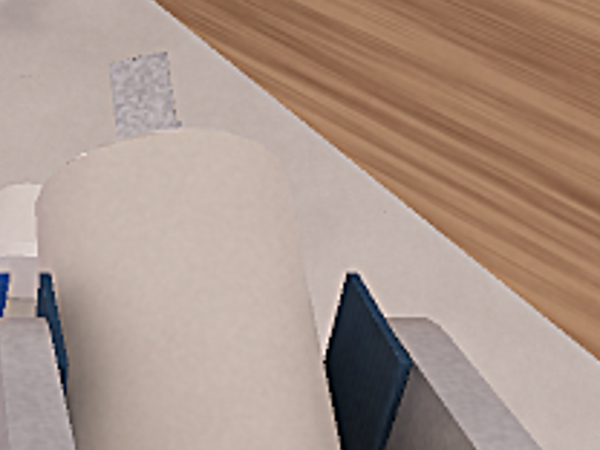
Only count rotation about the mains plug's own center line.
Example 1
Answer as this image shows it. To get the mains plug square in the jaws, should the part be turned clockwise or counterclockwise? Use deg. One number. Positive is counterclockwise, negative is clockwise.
-19.2
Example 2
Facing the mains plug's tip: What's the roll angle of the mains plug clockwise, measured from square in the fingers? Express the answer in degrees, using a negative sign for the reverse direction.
+19.2
